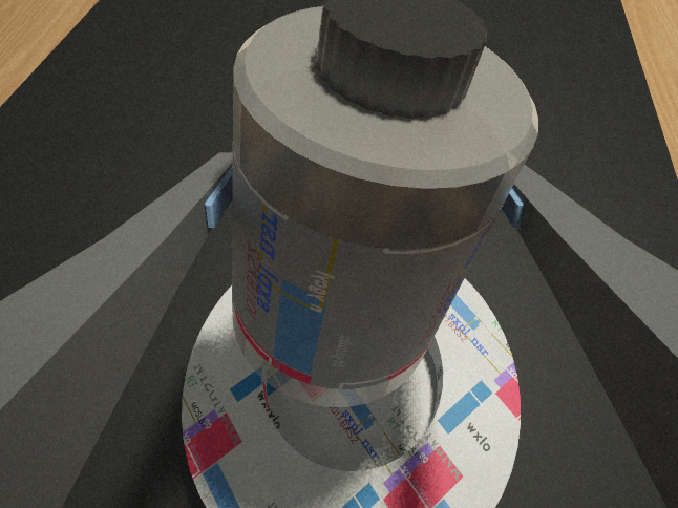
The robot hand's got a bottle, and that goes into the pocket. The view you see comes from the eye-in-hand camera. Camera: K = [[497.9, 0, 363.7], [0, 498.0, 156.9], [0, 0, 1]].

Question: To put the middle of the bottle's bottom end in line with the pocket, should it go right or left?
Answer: right

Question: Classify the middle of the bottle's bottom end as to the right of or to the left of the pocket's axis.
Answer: left

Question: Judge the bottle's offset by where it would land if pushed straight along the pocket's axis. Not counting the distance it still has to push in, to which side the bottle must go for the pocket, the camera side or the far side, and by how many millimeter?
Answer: To the camera side, 5 mm.

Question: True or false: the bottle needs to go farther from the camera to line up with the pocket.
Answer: False

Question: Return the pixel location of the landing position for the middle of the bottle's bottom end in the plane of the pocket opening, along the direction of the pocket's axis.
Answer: (334, 351)

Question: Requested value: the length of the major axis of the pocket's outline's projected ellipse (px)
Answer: 188 px

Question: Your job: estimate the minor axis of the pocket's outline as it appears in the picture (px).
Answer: 180 px

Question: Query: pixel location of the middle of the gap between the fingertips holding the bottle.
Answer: (364, 161)

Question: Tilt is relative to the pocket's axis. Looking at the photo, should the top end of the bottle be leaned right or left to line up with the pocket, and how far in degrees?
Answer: Left, 8°

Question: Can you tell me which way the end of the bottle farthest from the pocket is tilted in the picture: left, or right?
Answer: Right

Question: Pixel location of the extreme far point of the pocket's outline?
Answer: (354, 282)

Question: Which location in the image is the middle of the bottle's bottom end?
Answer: (333, 308)

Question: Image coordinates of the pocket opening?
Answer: (353, 365)

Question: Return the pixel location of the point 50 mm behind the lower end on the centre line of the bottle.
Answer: (361, 194)

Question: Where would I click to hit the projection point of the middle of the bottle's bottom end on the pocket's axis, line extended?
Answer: (356, 324)

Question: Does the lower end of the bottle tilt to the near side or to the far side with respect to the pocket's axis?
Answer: near side

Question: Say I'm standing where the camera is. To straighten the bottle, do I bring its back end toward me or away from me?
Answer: Toward

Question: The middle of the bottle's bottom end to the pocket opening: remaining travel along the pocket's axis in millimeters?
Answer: 37 mm

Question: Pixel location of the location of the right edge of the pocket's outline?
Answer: (442, 367)
